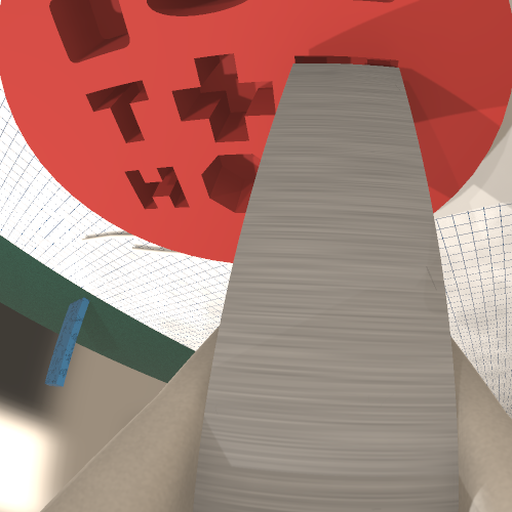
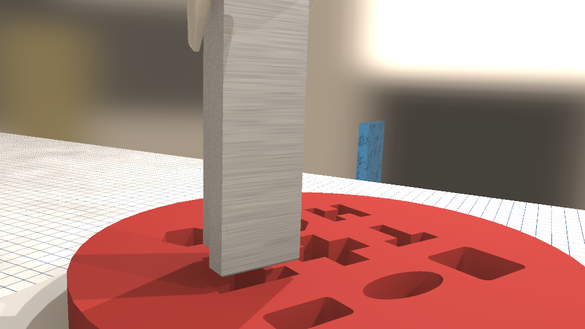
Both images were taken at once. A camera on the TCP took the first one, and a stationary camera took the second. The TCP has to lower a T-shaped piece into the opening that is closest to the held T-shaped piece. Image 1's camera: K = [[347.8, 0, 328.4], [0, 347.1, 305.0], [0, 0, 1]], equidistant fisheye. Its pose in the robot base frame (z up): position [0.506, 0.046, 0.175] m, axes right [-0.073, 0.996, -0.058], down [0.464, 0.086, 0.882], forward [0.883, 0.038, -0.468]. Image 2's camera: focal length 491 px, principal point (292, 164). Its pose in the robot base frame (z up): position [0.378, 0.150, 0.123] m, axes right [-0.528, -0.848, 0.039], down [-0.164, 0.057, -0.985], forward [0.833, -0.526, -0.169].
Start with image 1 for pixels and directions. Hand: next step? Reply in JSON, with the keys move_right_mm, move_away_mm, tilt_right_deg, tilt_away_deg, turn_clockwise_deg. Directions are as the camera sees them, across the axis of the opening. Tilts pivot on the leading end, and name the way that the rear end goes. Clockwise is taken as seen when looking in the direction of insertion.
{"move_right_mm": 0.0, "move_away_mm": 0.3, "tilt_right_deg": 0, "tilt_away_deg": 0, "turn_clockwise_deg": 0}
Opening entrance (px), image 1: (345, 98)
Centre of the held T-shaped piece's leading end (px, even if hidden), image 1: (344, 105)
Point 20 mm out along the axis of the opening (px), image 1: (343, 121)
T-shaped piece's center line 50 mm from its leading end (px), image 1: (341, 179)
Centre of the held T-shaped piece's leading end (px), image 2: (239, 254)
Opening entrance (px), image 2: (238, 268)
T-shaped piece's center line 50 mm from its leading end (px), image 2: (241, 152)
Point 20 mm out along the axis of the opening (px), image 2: (239, 228)
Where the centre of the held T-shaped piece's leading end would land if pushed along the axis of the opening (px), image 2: (239, 268)
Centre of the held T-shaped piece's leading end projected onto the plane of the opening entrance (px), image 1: (345, 98)

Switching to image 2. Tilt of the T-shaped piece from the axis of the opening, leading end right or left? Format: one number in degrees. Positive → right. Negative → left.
0
